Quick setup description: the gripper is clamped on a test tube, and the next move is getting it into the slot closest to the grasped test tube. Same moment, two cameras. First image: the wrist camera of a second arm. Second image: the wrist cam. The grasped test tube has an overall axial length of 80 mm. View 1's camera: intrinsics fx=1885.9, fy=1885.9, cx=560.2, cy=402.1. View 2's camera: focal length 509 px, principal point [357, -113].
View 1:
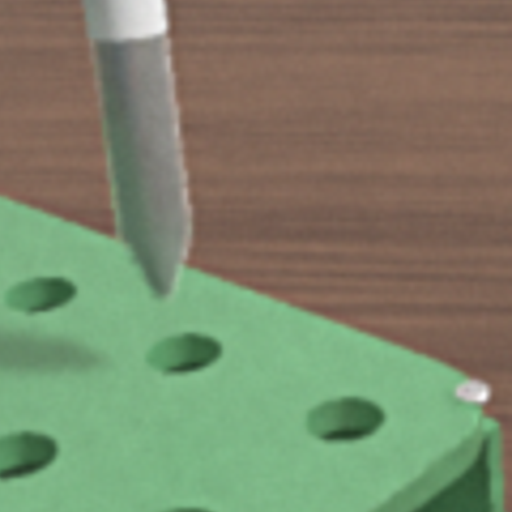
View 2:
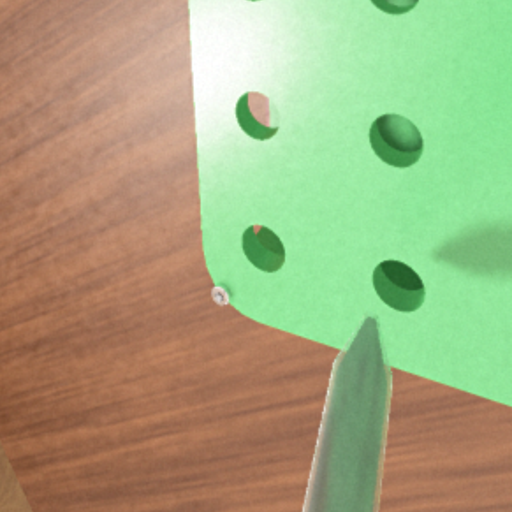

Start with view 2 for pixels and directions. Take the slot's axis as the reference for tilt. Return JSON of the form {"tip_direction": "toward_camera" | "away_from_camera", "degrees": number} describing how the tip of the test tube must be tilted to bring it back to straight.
{"tip_direction": "away_from_camera", "degrees": 6}
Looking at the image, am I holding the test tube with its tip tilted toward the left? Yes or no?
Yes
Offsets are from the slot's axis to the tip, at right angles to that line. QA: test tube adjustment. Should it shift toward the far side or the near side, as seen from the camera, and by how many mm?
Far side, 3.1 mm
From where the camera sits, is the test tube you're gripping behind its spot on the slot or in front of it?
In front
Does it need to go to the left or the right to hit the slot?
right
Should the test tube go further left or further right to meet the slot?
right
